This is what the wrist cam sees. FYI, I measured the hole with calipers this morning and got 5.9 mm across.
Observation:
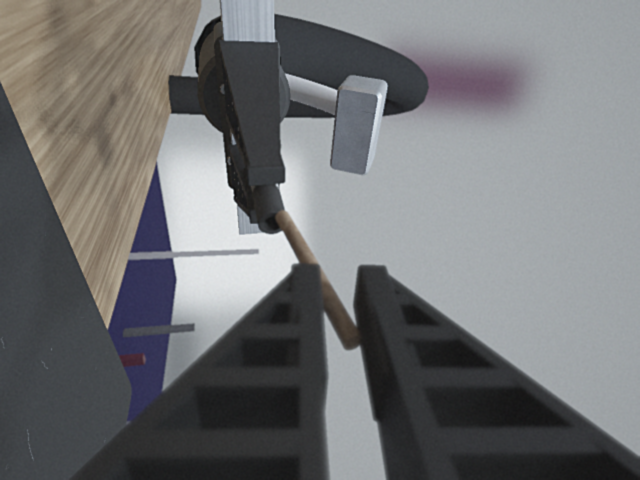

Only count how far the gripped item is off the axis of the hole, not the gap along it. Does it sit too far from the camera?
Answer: No.
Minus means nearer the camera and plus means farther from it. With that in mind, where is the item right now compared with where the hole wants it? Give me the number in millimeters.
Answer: -2.4 mm
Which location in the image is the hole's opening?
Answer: [272, 224]
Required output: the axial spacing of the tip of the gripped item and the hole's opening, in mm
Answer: 0.5
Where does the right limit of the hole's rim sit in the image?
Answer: [281, 221]
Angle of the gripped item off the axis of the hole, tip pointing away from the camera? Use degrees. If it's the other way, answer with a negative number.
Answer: 1
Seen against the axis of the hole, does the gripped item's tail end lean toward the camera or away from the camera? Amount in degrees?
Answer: 1 degree toward
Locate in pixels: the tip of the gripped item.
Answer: [282, 216]
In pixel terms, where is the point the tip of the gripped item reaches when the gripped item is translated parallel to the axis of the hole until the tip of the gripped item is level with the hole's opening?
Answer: [282, 215]
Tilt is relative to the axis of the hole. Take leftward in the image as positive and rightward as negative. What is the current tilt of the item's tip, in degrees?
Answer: 9°
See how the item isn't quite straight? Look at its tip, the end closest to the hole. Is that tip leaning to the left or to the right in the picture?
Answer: Left
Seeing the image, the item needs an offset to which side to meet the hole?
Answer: The left
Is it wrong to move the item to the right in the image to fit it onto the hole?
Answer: Yes
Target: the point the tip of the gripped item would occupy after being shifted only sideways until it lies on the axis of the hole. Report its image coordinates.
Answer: [273, 224]
